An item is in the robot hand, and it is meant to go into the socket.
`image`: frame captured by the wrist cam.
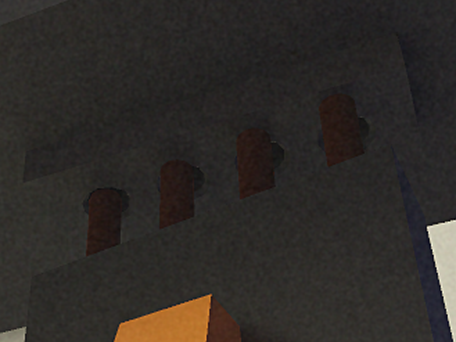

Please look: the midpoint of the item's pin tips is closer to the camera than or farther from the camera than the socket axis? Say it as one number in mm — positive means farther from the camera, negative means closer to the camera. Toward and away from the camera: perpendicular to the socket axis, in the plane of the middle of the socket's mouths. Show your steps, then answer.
Leading end at [214, 156], socket at [222, 172]
Gap along the axis ≈ 0.3 mm
Pushed straight in, it lands at [214, 154]
Its miss has a component of 18.4 px closer to the camera
Scale that way ≈ 7.34 px/mm
Offset = 18.4 / 7.34 = 2.5 mm
Answer: -2.5
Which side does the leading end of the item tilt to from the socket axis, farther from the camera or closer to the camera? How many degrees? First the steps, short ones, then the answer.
If it were straight, the item would be seen about 46° from end-on
It's seen about 45° from end-on
Its rear end leans 46 - 45 = 1° closer to the camera, so its leading end points farther from the camera
Answer: 1° farther
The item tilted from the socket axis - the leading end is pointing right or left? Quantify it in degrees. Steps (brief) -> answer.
Leading end at [214, 156]
10 mm back along its center line: [218, 238]
If it were straight, that would be at [220, 240]
The difference has a component of 2.0 px left
At about 11.58 px/mm, that's 2.0 / 11.58 = 0.2 mm
Its rear end leans asin(0.2 / 10) = 1° that way, so its leading end points right
Answer: 1° right
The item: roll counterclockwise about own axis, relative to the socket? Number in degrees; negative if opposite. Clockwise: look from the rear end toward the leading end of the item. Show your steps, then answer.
Across its leading end, its midline runs from [94, 204] to [352, 101]
Matched to the socket, that would run from [85, 193] to [357, 115]
So it's rolled about 7° counterclockwise
Answer: +7
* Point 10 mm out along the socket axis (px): [228, 255]
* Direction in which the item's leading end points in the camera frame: [0.00, -0.82, 0.57]
